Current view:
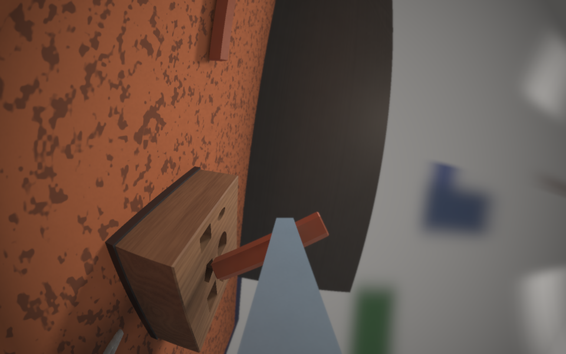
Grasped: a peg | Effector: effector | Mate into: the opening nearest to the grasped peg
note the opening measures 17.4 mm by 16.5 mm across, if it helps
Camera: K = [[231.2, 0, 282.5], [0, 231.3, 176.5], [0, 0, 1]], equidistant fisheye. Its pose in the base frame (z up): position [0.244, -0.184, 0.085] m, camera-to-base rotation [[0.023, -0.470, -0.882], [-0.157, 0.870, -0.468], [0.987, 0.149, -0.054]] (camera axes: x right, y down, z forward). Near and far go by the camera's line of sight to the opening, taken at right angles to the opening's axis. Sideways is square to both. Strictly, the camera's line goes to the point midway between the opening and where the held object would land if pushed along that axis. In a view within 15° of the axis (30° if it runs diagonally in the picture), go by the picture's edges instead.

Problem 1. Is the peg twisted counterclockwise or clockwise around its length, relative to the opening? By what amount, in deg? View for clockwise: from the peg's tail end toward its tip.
3 degrees counterclockwise

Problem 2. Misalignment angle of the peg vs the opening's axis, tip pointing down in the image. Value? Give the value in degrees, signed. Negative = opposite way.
30

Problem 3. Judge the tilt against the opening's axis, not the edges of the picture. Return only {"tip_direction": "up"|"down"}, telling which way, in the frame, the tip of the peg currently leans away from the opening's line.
{"tip_direction": "down"}

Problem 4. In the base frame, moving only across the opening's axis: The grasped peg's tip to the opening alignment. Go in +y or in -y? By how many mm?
2.2 mm +y

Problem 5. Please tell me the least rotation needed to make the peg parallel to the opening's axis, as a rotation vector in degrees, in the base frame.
[-30, -17, 0]

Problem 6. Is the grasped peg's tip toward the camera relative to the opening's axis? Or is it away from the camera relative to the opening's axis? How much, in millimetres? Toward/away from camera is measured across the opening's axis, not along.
Unclear from this view: probably between 7.0 mm toward and 3.0 mm away. I'd look again from closer, or from another side.

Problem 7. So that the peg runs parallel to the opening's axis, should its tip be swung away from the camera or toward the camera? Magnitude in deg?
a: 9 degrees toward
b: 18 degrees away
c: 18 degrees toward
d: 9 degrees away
c

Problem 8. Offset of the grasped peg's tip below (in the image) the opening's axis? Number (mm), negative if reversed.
-2.2

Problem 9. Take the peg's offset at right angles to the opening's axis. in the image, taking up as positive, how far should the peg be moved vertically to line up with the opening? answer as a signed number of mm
-2.2 mm

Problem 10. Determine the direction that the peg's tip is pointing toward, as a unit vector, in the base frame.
[-0.28, 0.50, -0.82]

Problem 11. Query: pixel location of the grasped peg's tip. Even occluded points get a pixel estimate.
[217, 269]

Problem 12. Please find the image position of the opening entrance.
[209, 271]

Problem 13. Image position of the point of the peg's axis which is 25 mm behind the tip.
[251, 256]

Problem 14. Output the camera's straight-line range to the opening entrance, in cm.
15.5 cm

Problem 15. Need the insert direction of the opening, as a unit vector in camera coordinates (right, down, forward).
[-0.99, -0.15, 0.05]

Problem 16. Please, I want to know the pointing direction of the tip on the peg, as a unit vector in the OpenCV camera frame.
[-0.89, 0.44, 0.06]

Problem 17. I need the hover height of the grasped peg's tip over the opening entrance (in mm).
5.2

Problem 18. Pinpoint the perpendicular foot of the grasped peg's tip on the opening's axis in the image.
[216, 273]

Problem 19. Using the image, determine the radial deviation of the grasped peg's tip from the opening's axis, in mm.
2.4
